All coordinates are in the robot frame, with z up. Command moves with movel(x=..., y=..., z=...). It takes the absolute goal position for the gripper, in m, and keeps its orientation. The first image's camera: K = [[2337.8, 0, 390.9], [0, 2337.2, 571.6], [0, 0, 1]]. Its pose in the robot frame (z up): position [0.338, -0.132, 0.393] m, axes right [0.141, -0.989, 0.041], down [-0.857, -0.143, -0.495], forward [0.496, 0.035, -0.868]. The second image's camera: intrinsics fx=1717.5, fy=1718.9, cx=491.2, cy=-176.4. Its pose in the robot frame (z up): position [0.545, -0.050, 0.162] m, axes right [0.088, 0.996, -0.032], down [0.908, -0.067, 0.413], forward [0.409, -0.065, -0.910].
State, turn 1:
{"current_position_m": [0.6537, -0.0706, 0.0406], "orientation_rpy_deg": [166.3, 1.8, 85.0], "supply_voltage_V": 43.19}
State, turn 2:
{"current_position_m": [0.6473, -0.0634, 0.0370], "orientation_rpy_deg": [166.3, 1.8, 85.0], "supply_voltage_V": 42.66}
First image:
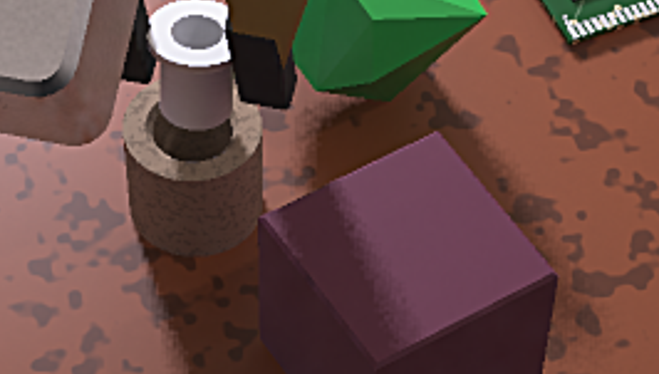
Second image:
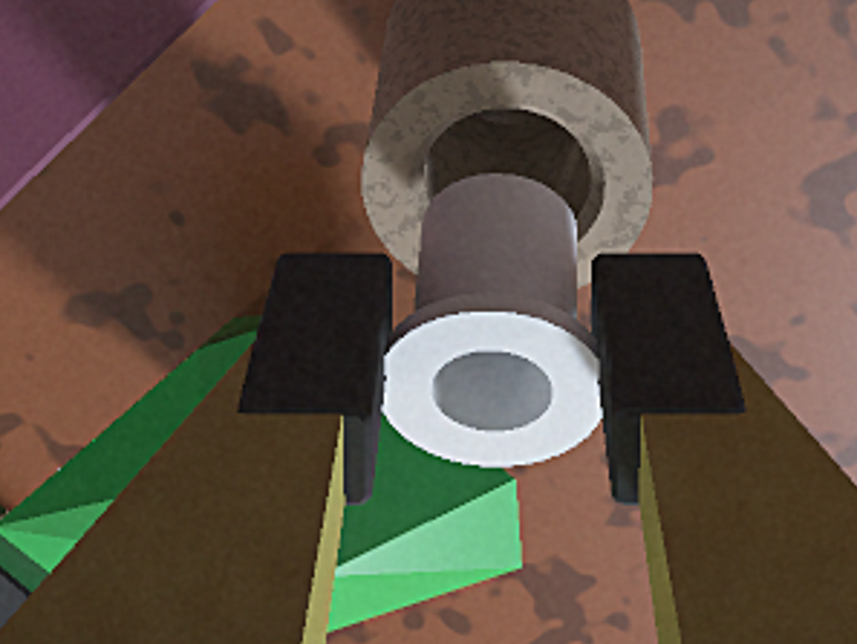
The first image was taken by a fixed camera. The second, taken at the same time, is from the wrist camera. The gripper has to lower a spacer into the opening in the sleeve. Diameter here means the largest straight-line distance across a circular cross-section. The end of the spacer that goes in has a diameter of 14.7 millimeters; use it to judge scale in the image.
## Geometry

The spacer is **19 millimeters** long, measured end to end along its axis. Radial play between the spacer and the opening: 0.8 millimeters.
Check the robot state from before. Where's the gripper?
[0.6473, -0.0634, 0.0370]
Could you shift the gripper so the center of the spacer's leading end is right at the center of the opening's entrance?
movel(x=0.6458, y=-0.0626, z=0.0321)
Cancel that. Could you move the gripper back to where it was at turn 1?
movel(x=0.6537, y=-0.0706, z=0.0406)
